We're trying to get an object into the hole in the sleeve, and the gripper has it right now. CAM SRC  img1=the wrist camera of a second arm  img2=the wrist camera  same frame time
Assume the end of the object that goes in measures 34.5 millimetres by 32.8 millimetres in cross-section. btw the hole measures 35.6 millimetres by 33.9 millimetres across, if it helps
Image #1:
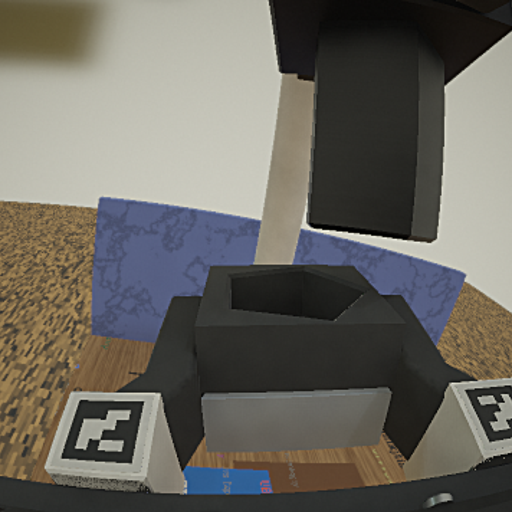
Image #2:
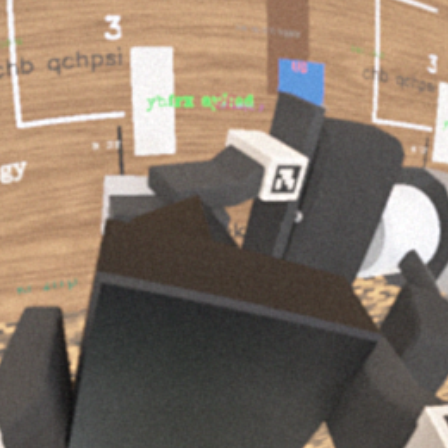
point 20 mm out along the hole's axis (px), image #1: [294, 206]
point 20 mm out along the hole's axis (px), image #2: [177, 301]
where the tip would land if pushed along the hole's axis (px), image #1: [361, 288]

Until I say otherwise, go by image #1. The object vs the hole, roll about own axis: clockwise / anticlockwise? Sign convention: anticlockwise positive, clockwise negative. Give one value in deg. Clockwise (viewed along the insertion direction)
-8
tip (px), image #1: [367, 234]
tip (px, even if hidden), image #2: [180, 245]

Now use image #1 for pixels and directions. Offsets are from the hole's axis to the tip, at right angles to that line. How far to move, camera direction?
5 mm toward the camera.

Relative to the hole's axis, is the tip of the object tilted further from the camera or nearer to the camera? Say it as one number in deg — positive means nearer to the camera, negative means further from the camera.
10

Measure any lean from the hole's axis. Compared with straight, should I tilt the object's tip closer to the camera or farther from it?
Farther from the camera.
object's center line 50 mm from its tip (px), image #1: [375, 44]
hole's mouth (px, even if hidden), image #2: [166, 267]
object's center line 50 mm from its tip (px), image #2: [197, 346]
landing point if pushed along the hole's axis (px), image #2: [171, 224]
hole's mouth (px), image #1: [292, 288]

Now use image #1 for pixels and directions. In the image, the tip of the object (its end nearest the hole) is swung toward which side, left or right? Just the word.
left
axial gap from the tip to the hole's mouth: 14 mm
